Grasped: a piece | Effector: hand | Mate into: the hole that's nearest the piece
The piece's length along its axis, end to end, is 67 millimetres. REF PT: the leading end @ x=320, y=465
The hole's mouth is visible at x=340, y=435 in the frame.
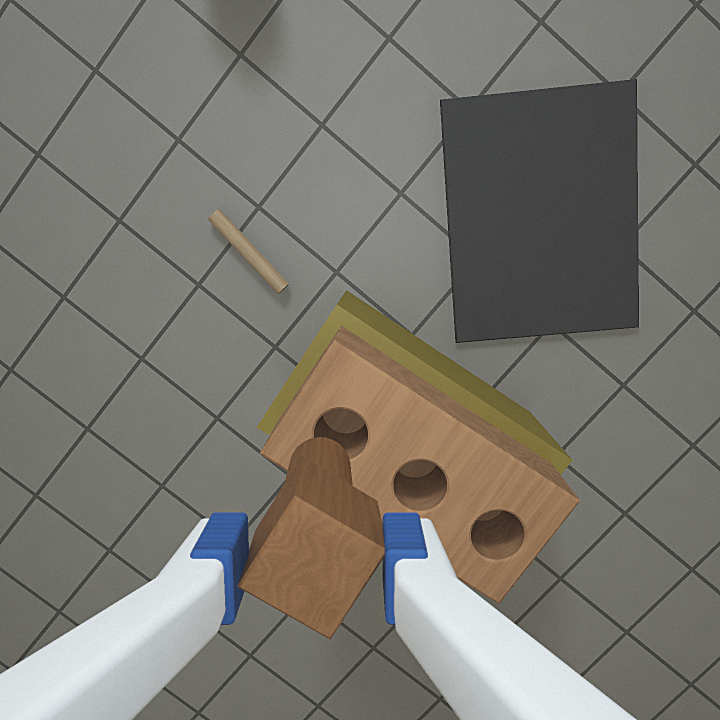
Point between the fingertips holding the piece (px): x=315, y=545
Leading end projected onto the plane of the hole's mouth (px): x=326, y=440
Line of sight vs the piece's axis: 16°
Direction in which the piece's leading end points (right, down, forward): [-0.04, -0.11, 0.99]
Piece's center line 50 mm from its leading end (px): x=315, y=532

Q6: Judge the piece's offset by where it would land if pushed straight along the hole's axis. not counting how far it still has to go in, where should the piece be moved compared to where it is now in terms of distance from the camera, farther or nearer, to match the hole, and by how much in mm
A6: nearer, 2.8 mm

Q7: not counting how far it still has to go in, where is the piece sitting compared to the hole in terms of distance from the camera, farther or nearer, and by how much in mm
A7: farther, 2.8 mm
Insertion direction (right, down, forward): [0.03, -0.19, 0.98]
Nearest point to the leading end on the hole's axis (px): x=335, y=460

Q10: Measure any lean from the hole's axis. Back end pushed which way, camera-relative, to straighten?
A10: Away from the camera.

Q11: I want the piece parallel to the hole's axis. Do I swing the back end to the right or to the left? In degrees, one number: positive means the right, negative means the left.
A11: -3

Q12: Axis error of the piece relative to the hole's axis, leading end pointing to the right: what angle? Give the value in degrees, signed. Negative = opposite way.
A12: -3
